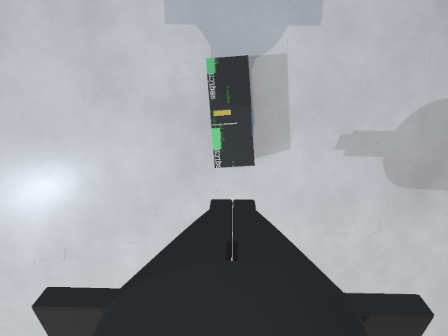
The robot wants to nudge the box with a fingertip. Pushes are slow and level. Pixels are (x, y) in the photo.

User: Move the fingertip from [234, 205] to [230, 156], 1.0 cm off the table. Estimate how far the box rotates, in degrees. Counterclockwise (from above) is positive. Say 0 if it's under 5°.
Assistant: 0
